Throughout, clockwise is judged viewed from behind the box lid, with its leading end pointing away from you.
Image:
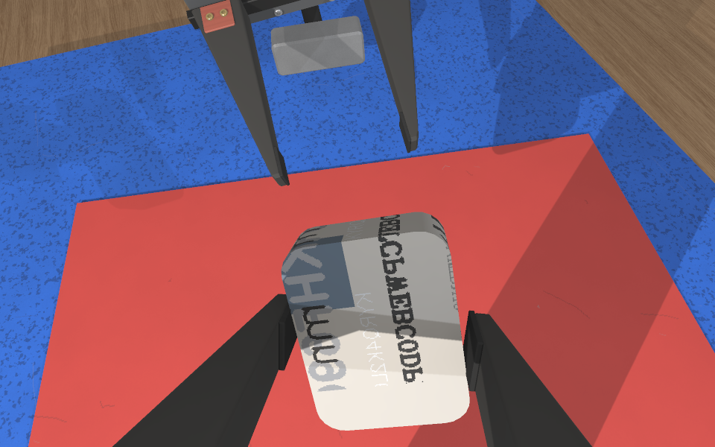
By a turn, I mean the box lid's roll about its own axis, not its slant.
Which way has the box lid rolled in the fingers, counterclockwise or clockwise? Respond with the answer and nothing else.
counterclockwise
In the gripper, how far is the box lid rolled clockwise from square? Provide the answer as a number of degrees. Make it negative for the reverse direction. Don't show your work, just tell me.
-14
